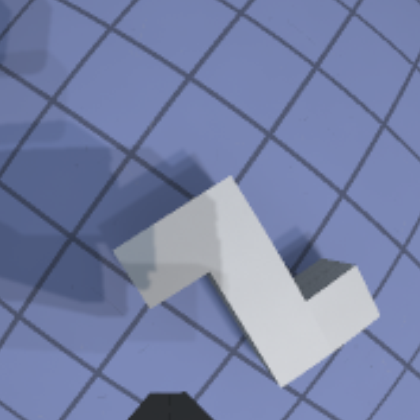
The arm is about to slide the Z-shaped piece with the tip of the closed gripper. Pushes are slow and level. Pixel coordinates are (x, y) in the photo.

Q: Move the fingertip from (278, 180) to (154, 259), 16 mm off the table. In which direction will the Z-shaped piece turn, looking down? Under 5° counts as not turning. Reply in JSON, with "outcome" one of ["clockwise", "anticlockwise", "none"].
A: {"outcome": "anticlockwise"}
